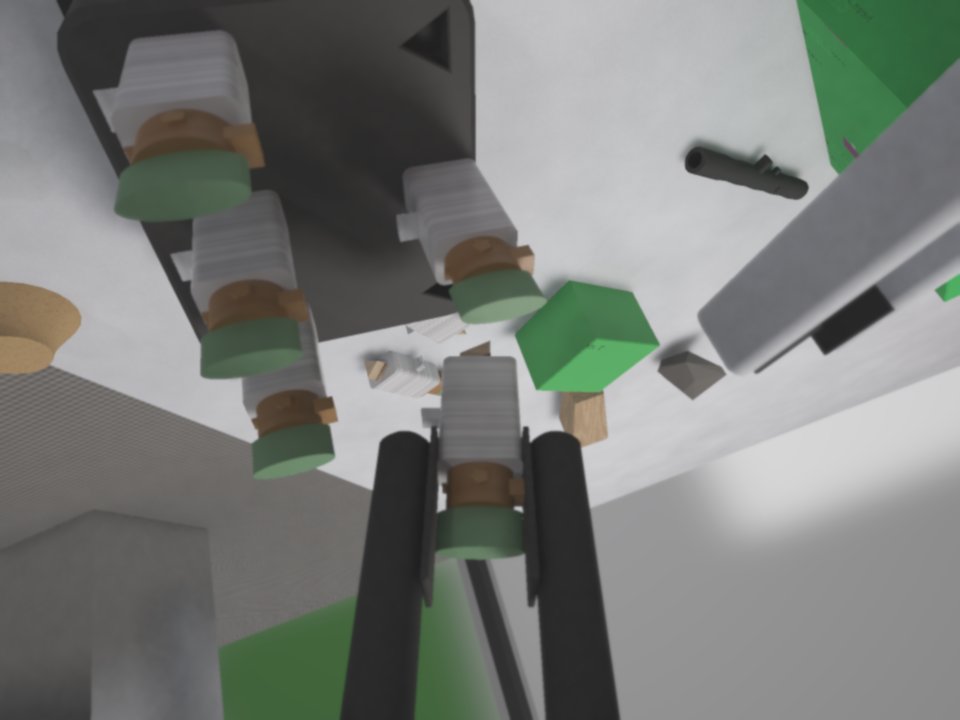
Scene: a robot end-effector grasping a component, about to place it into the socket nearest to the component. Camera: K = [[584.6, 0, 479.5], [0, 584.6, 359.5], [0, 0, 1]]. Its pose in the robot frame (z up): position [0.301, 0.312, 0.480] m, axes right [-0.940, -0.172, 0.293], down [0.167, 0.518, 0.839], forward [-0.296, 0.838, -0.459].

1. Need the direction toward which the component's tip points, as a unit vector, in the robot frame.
[-0.32, 0.20, -0.92]

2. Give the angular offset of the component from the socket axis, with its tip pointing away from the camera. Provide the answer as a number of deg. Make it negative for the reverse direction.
+5

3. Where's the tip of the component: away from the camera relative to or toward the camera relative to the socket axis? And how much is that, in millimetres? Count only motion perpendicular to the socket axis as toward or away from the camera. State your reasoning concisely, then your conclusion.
Tip at (479,352), socket at (446,288)
Gap along the axis ≈ 28.2 mm
Pushed straight in, it lands at (453,291)
Its miss has a component of 5.1 px away from the camera
Scale that way ≈ 2.39 px/mm
Offset = 5.1 / 2.39 = 2.1 mm
So: 2.1 mm away

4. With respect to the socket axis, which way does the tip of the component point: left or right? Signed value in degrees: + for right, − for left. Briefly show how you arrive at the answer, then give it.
Tip at (479,352)
50 mm back along its center line: (479,511)
If it were straight, that would be at (546,502)
The difference has a component of 63.7 px left
At about 4.4 px/mm, that's 63.7 / 4.4 = 14.5 mm
Its tail end leans asin(14.5 / 50) = 17° that way, so its tip points right
So: +17

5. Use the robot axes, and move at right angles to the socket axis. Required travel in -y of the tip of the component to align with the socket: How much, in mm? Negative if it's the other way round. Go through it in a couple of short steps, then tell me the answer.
Move right ≈ -1.7 mm, along [-0.93, -0.36, -0.07]
Move away from the camera ≈ -2.1 mm, along [-0.37, 0.90, 0.23]
y: -1.7 × -0.36 + -2.1 × 0.9 = -1.3 mm
So: +1.3
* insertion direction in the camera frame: [-0.30, -0.70, 0.65]
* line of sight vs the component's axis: 46°
